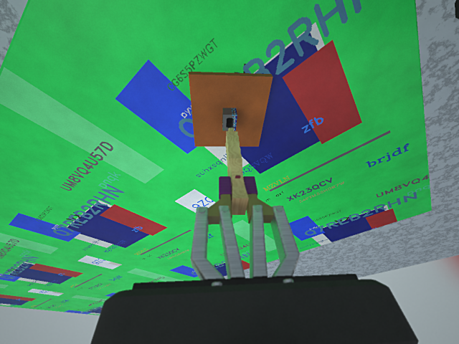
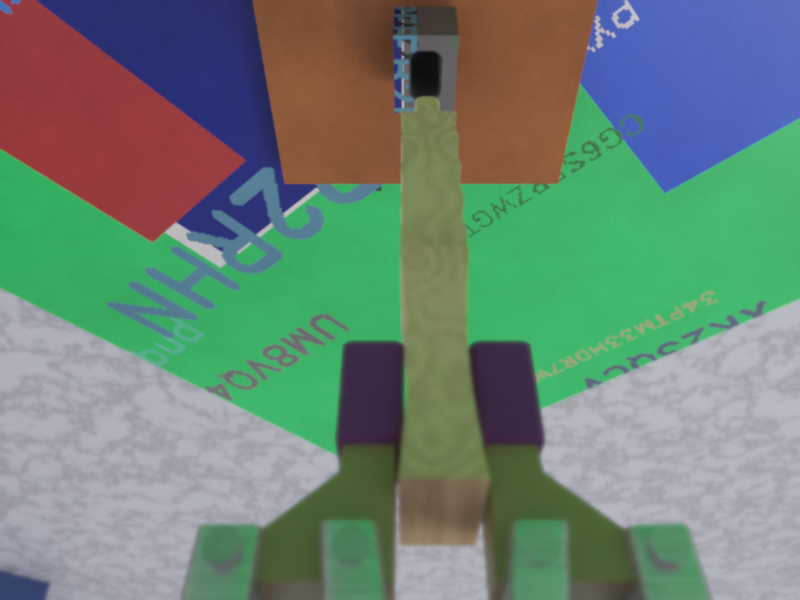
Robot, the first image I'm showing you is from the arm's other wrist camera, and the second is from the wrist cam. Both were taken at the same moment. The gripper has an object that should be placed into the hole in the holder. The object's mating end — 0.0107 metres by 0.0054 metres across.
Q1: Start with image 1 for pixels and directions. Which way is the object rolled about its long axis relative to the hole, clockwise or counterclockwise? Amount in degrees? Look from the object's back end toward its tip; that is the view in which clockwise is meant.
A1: 0 deg
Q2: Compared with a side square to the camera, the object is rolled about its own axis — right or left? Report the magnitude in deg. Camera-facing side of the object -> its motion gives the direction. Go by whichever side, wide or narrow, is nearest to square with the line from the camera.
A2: Hard to tell from this view: somewhere between 3 deg left and 26 deg right. I'd look again from closer, or from another side.
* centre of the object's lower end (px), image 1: [230, 132]
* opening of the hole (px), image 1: [229, 123]
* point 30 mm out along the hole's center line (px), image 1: [231, 139]
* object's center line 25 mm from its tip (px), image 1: [232, 147]
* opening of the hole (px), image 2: [425, 76]
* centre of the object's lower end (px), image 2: [426, 116]
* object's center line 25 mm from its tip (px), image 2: [429, 186]
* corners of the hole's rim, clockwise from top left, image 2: [411, 52], [440, 52], [438, 98], [411, 98]
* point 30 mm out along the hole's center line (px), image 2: [427, 149]
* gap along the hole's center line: 18 mm
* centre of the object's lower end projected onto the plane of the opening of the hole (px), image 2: [425, 76]
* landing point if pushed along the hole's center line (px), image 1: [229, 123]
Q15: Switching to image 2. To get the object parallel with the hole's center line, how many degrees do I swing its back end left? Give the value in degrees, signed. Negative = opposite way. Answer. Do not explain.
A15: 0
